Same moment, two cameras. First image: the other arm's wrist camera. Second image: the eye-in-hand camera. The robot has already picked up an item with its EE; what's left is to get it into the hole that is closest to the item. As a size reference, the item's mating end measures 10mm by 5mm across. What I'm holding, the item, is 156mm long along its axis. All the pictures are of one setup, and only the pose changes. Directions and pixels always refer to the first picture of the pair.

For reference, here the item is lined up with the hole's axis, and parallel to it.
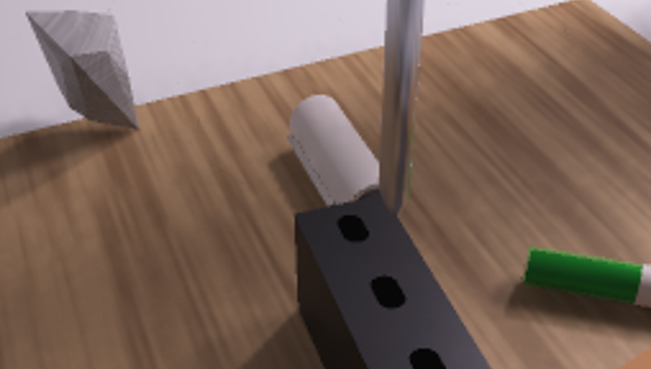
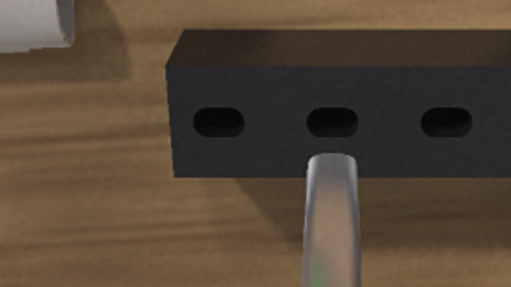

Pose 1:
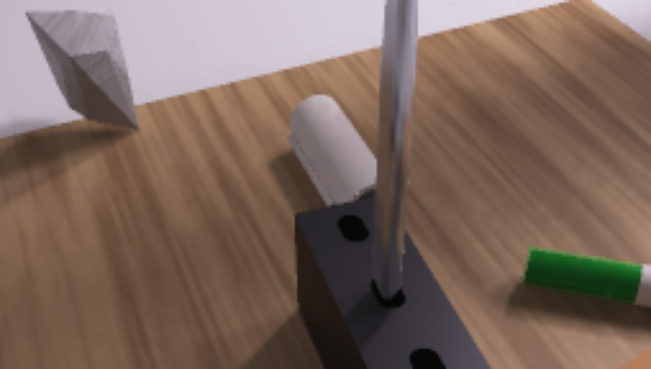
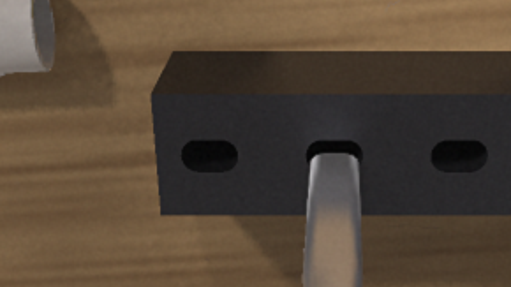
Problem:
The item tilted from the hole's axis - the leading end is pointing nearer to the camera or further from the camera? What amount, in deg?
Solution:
nearer, 0.1°

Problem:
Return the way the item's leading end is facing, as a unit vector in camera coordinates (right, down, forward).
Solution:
[0.09, 0.69, 0.72]

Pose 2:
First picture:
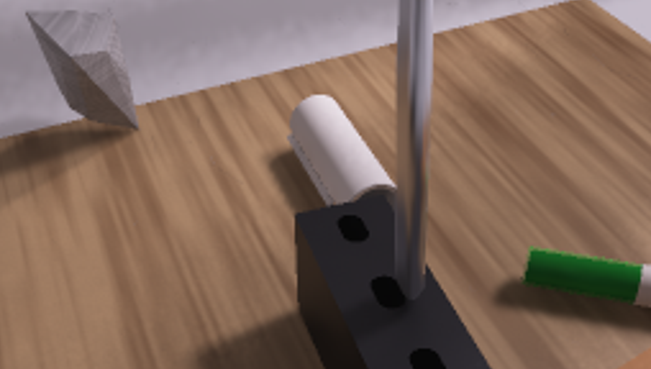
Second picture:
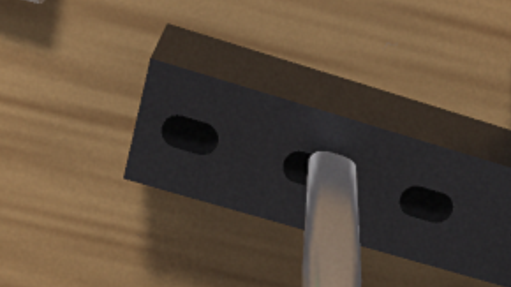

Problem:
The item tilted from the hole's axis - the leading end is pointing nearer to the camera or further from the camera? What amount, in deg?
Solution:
nearer, 0.5°

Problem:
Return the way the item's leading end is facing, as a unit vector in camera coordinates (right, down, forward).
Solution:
[0.13, 0.69, 0.71]

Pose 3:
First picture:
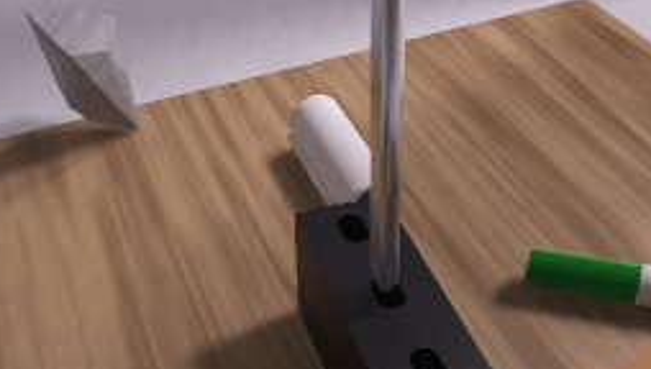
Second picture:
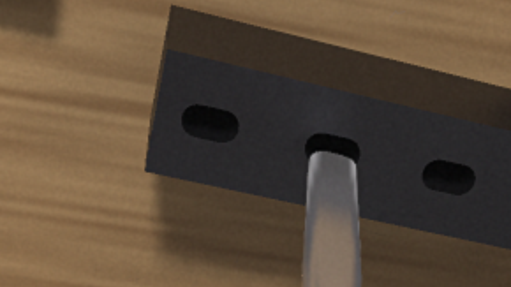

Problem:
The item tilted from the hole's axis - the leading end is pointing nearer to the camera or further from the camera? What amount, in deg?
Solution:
nearer, 5.7°

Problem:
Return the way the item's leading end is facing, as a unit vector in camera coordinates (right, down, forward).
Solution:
[0.11, 0.76, 0.65]
